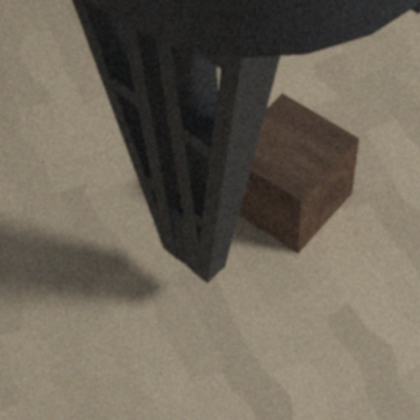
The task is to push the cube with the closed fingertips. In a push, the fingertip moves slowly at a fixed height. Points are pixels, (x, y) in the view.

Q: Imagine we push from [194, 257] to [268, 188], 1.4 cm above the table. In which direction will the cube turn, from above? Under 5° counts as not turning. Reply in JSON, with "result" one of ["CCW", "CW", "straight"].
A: {"result": "straight"}
